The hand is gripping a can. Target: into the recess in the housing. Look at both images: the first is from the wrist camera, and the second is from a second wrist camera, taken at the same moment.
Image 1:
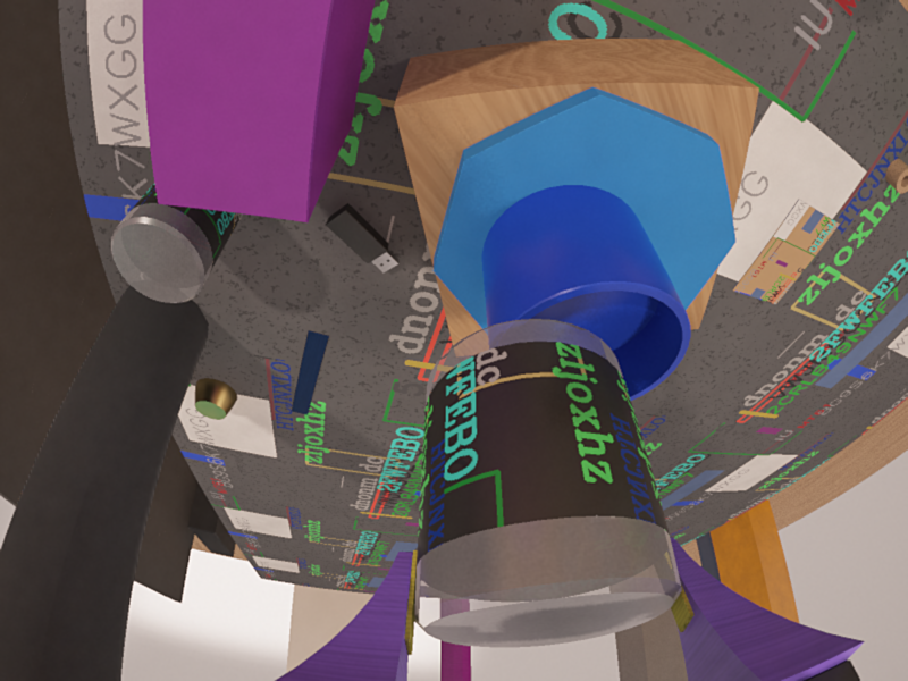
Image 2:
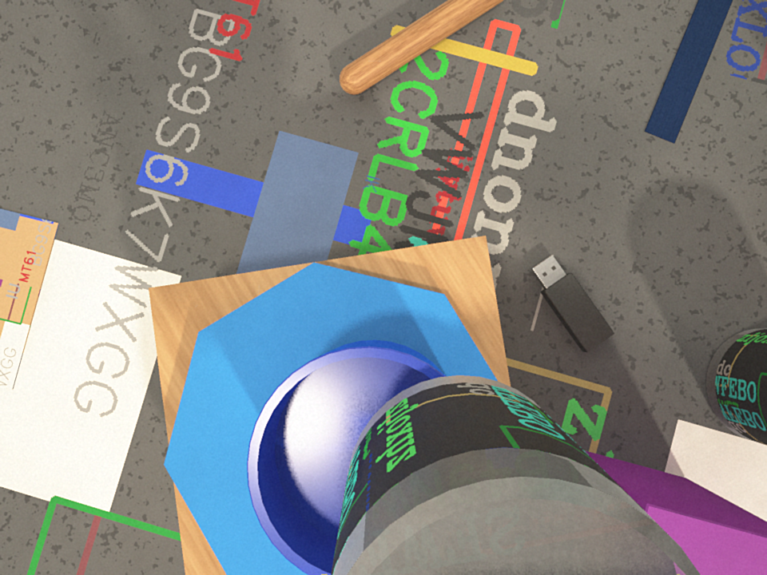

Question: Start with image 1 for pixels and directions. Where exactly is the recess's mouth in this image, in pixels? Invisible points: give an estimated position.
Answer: [593, 360]
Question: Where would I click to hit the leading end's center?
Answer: [524, 389]
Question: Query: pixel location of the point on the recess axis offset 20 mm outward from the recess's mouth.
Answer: [607, 416]
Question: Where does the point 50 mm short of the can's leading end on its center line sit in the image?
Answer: [543, 560]
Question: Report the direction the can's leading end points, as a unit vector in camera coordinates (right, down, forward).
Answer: [0.00, -0.67, 0.74]
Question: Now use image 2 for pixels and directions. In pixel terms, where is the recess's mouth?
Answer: [366, 467]
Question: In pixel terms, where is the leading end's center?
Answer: [459, 483]
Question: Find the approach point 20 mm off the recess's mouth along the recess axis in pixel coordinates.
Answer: [362, 490]
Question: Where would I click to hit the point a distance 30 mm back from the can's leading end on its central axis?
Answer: [479, 546]
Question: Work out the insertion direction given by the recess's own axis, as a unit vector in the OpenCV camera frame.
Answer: [0.02, 0.06, 1.00]
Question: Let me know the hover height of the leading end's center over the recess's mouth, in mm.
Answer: 10.7 mm
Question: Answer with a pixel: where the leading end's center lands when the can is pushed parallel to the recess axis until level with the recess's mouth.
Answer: [454, 472]
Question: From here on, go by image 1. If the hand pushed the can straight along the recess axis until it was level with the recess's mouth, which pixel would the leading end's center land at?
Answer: [520, 359]
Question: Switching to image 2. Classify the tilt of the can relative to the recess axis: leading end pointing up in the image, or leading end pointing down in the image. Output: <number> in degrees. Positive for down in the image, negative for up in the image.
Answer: -7
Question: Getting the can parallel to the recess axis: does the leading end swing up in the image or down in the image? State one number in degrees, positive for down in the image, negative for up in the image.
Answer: 7
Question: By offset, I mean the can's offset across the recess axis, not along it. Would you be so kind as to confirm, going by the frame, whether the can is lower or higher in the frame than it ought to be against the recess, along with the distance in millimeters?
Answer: Lower, 1.1 mm
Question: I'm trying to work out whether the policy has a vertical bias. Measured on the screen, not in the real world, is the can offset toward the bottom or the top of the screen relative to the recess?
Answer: Bottom
